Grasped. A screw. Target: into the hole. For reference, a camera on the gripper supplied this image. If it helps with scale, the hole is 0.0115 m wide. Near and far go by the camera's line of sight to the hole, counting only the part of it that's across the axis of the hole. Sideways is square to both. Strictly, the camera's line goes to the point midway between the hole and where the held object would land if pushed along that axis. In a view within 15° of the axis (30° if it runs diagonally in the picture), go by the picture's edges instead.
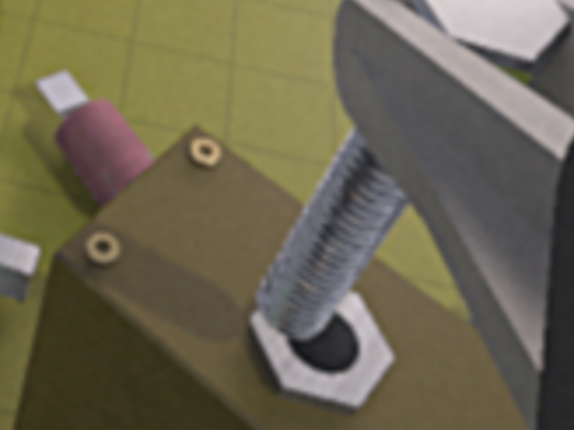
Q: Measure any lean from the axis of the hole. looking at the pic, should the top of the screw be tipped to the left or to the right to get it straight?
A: left
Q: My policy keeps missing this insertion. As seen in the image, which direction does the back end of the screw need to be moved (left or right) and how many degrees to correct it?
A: Left, 4 degrees
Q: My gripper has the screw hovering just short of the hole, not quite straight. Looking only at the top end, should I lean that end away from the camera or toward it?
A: Away from the camera.
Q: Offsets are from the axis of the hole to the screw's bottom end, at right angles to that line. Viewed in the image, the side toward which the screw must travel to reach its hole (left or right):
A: Right
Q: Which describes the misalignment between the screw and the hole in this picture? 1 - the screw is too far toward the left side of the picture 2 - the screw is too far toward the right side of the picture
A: 1
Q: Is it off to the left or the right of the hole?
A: left
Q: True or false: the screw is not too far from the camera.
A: True
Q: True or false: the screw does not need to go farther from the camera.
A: False
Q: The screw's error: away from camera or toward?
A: Toward the camera.
